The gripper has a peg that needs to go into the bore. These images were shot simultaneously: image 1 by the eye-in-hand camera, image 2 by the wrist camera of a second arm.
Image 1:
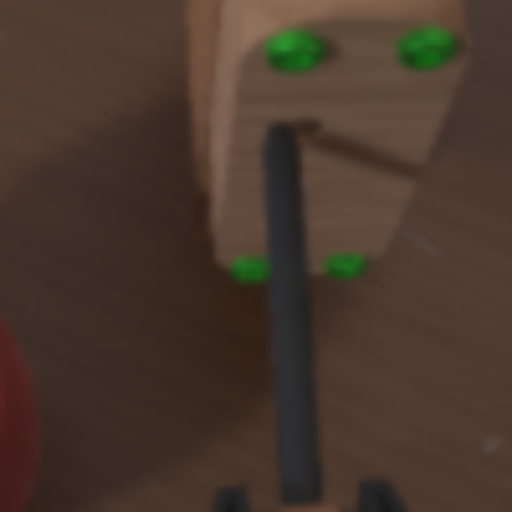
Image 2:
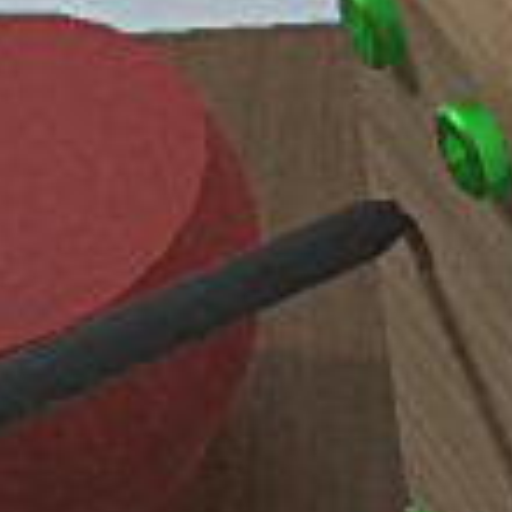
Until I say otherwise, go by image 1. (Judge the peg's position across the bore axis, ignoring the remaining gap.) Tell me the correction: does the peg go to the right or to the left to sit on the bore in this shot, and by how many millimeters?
To the right, 2.6 millimeters
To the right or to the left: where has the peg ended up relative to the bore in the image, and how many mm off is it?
To the left, 2.6 mm
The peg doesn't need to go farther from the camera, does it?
Yes, it does.
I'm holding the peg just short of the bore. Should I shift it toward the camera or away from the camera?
I should shift it away from the camera.
